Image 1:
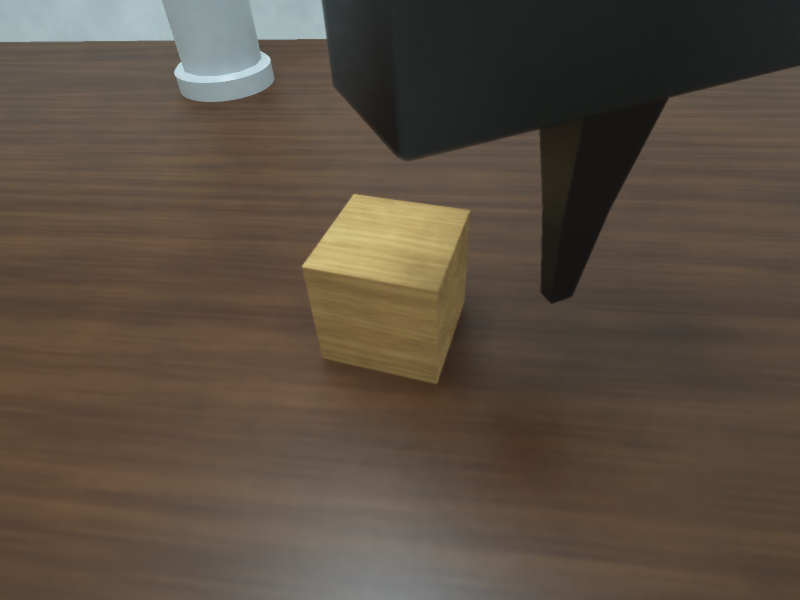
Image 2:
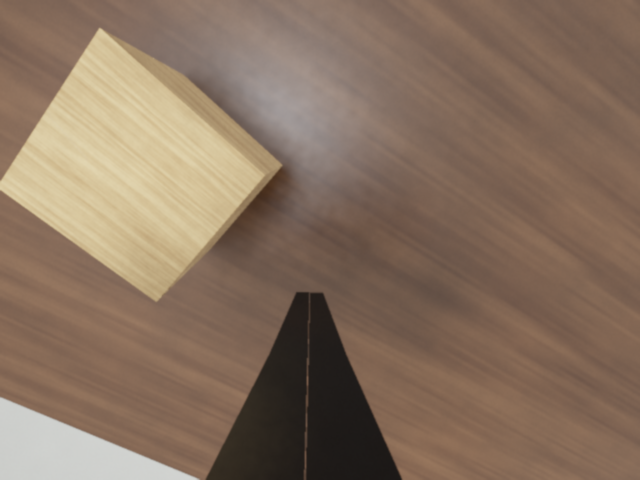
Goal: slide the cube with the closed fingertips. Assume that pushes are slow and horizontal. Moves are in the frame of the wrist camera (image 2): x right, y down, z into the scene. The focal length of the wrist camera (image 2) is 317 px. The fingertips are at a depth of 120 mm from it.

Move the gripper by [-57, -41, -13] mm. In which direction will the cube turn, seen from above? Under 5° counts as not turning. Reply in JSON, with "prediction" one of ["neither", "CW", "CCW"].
{"prediction": "CW"}

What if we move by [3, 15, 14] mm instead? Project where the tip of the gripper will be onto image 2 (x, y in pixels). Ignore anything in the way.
[317, 328]

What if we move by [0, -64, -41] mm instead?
[304, 75]

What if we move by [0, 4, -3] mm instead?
[309, 312]

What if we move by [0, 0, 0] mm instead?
[309, 299]

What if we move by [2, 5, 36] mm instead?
[316, 295]

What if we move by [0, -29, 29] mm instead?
[311, 226]
